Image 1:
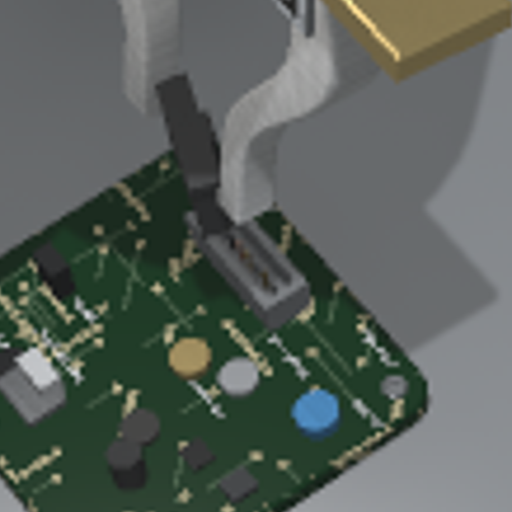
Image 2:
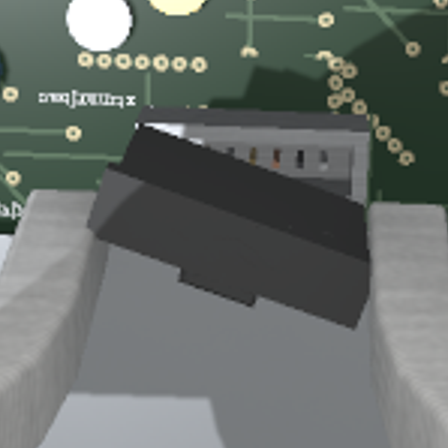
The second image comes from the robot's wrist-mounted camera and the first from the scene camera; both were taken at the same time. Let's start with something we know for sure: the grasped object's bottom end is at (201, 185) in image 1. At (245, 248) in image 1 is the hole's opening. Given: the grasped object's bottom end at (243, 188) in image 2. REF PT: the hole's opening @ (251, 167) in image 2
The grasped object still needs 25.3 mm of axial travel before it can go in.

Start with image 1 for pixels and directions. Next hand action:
Twist the grasped object 18.5 degrees counterclockwise, as seen from its rear end. Move the grasped object 4.8 mm right and 1.9 mm away from the camera. Then guide it straight in.
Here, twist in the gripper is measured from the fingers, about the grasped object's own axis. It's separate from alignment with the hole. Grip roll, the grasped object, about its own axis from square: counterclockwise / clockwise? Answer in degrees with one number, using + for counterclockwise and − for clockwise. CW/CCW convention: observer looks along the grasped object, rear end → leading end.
-18.5
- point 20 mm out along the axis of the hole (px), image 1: (231, 186)
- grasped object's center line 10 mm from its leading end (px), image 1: (193, 152)
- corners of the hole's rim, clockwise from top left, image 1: (197, 216), (224, 199), (294, 281), (268, 298)
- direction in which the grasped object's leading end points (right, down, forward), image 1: [-0.06, 0.54, 0.84]
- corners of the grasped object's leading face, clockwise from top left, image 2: (139, 121), (364, 203), (343, 254), (120, 174)
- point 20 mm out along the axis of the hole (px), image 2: (242, 226)
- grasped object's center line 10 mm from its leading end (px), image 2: (237, 223)
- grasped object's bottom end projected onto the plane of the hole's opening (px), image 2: (254, 119)
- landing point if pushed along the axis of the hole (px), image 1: (220, 264)
